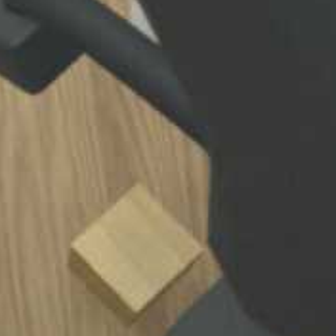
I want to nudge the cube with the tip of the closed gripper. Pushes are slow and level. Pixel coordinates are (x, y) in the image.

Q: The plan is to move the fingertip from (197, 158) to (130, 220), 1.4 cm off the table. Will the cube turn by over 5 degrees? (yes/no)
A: yes
